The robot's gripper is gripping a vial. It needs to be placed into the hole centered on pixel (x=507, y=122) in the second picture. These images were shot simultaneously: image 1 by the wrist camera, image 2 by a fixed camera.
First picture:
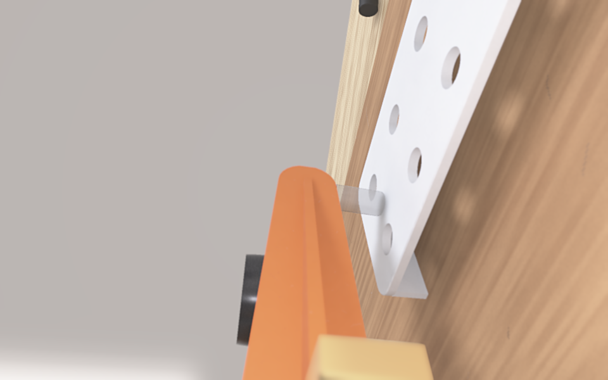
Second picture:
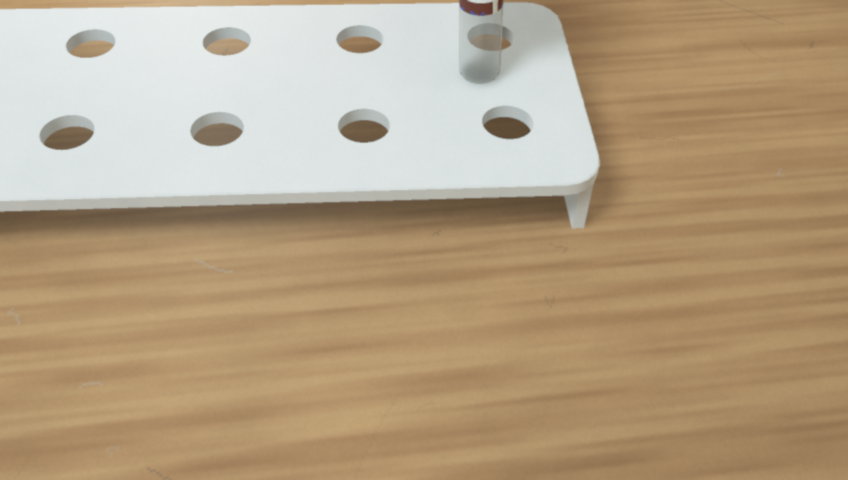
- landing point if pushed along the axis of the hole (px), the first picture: (382,204)
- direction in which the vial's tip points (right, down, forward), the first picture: [0.98, 0.15, 0.15]
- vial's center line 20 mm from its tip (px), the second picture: (481,6)
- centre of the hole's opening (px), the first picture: (372,187)
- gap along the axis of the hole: 1 mm
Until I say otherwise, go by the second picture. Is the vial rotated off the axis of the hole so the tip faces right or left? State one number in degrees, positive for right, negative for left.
3
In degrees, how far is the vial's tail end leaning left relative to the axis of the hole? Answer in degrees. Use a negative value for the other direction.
3
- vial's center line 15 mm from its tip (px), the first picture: (347,198)
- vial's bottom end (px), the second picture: (479,72)
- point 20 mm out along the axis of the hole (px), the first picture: (330,182)
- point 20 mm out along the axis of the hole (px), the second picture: (515,56)
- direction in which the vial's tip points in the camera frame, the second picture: [0.03, 0.68, 0.74]
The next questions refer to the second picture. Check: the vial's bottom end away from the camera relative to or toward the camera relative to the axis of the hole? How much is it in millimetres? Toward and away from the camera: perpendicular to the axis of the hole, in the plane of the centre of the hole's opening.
away, 18 mm
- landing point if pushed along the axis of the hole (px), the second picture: (479,74)
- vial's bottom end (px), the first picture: (381,204)
